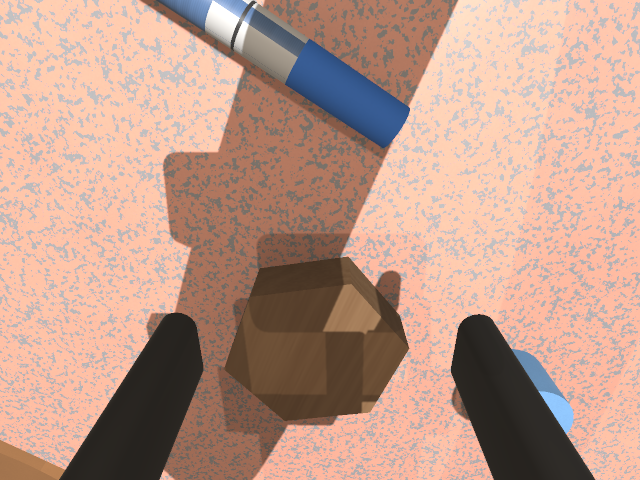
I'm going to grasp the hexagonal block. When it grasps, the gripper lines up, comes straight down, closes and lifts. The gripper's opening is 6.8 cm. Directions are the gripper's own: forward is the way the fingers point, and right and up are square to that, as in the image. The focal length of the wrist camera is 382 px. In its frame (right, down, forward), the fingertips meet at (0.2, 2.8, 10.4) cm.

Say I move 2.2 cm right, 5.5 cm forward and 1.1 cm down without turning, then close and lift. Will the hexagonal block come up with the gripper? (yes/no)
no

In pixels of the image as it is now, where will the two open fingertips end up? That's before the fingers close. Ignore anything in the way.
(298, 276) and (463, 277)

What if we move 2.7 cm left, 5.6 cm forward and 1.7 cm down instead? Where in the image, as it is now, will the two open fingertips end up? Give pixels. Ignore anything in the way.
(181, 287) and (342, 287)

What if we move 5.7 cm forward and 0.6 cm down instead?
(244, 263) and (409, 264)

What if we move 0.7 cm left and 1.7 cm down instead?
(186, 389) and (421, 391)
